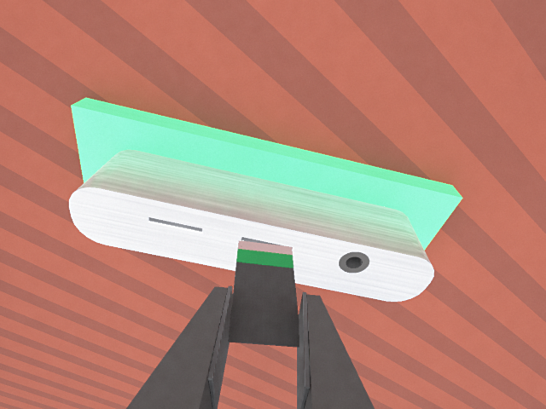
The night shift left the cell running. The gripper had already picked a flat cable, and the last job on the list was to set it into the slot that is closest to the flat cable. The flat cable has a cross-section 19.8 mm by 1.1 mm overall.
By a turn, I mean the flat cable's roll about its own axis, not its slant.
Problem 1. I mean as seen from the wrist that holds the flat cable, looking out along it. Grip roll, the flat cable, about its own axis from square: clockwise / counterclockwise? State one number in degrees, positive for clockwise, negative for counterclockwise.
7.6

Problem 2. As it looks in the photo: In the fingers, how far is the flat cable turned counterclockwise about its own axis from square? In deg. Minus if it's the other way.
-7.6

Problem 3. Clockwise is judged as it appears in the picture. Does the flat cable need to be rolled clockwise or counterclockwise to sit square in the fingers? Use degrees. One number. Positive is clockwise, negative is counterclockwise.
-7.6
